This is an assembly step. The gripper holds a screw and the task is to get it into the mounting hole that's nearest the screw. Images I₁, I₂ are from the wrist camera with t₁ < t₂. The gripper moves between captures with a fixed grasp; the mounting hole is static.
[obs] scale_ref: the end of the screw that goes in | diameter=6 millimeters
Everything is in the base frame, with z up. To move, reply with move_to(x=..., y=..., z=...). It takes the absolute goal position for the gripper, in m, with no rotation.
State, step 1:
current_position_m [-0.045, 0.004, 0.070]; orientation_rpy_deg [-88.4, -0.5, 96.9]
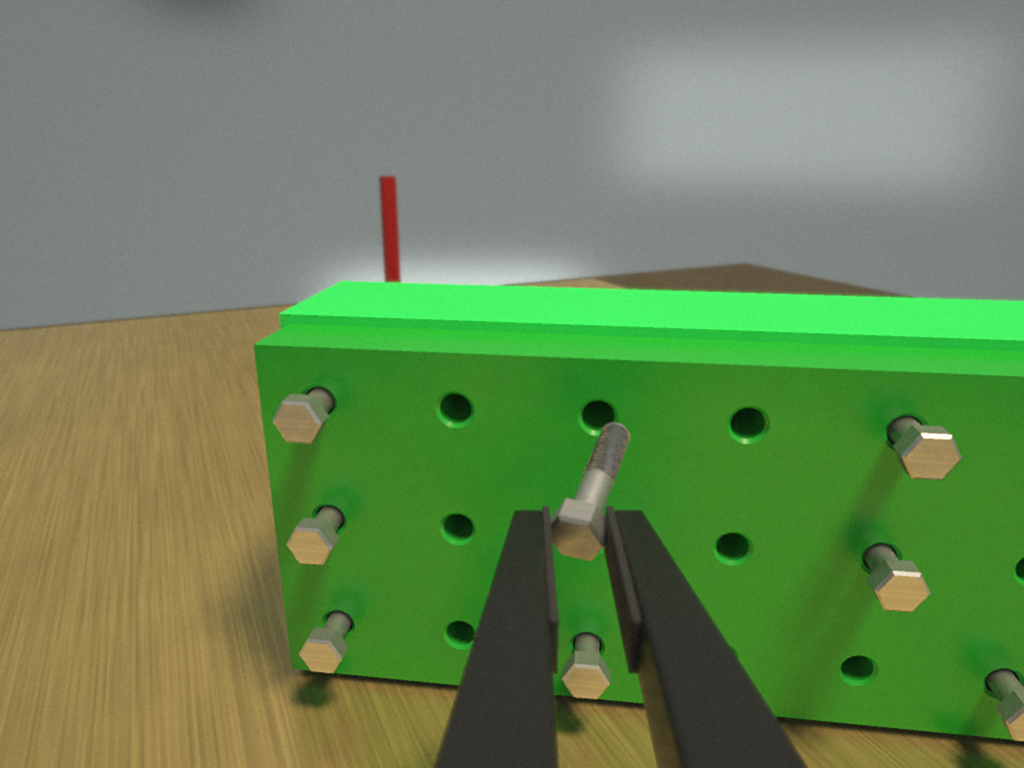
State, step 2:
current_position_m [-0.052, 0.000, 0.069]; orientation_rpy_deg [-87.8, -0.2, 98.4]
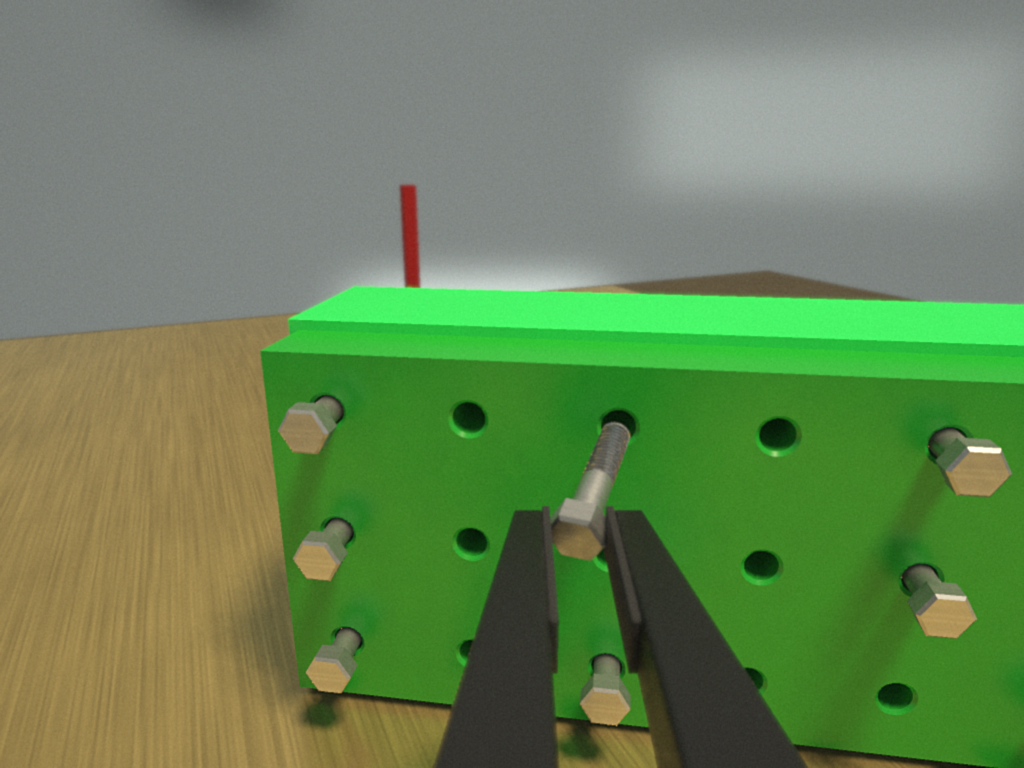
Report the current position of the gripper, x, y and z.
[-0.052, 0.000, 0.069]
